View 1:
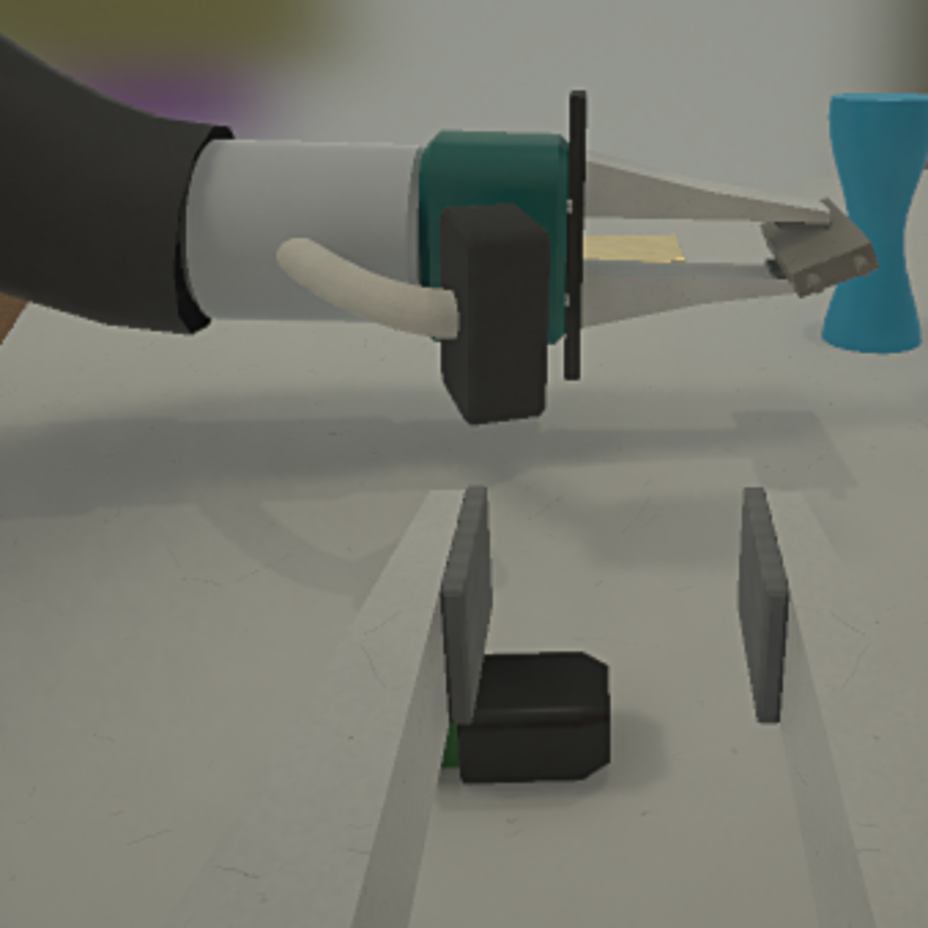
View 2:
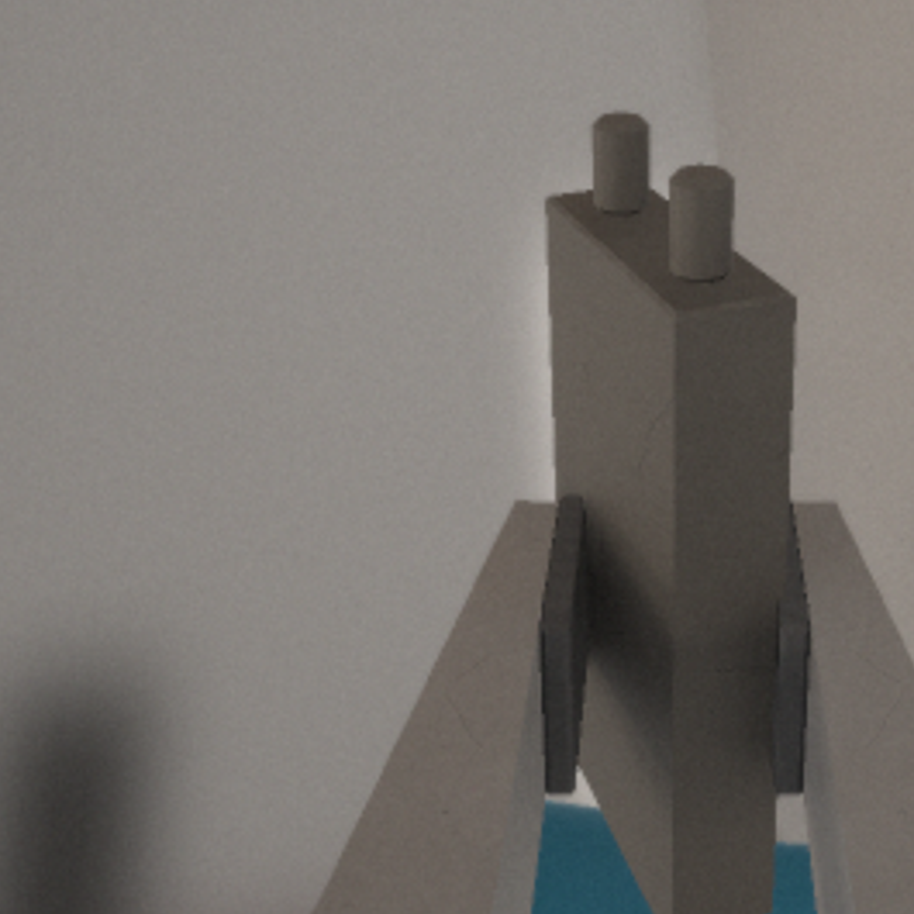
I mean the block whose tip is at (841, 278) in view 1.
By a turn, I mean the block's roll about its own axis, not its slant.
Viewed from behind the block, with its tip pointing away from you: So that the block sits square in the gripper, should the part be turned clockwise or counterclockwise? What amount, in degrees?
24° counterclockwise

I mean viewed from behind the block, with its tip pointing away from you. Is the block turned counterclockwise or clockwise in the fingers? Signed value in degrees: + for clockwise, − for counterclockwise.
24
